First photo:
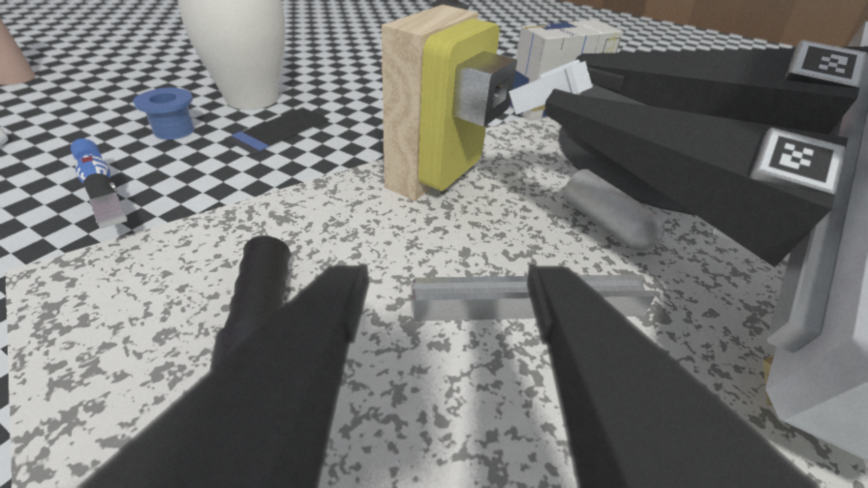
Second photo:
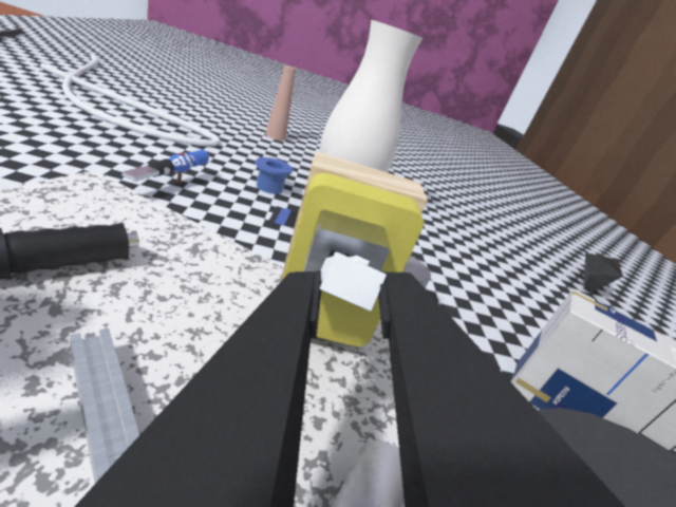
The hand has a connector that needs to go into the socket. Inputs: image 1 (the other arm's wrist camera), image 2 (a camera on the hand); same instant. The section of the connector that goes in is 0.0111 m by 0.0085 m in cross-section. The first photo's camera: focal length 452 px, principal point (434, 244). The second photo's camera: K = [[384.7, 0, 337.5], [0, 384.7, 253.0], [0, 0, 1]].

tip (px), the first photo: (519, 100)
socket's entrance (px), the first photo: (500, 93)
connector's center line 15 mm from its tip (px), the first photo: (555, 86)
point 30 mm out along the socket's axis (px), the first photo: (575, 115)
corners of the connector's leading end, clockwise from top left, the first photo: (508, 91), (522, 87), (529, 109), (515, 114)
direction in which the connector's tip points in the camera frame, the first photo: [-0.73, 0.11, 0.68]
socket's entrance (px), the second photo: (344, 265)
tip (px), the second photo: (337, 279)
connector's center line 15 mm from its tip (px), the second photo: (346, 280)
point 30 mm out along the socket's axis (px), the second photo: (342, 331)
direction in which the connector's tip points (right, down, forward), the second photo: [-0.15, 0.05, 0.99]
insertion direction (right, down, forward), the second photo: [0.03, -0.50, 0.86]
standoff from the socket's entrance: 9 mm
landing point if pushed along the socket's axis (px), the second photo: (338, 263)
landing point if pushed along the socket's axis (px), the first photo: (498, 94)
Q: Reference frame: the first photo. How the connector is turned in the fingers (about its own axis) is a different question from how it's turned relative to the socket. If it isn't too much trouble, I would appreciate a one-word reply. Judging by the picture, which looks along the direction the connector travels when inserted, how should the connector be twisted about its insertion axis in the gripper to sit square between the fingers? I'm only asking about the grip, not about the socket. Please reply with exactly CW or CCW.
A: CCW
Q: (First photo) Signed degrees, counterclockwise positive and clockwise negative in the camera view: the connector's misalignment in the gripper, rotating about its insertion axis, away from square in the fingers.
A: -23°
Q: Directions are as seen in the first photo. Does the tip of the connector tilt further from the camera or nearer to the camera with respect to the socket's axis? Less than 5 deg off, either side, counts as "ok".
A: further
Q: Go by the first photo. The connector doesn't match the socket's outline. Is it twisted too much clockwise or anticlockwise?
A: clockwise
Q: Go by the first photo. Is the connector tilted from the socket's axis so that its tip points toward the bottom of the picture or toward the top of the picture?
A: down
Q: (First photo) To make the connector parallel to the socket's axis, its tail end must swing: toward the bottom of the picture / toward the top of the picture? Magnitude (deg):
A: 32 deg down
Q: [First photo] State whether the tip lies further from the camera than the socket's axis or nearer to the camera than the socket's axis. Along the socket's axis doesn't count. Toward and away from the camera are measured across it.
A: nearer
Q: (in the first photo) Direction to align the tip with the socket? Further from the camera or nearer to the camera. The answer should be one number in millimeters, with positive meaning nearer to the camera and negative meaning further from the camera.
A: -2
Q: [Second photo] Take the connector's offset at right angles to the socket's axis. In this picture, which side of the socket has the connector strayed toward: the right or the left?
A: It has strayed toward the left.
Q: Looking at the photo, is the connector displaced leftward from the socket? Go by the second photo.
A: Yes
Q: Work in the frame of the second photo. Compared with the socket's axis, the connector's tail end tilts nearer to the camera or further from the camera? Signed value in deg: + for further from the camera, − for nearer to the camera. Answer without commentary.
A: -34
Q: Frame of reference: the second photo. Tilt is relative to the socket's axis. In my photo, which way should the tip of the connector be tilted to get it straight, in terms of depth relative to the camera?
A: Toward the camera
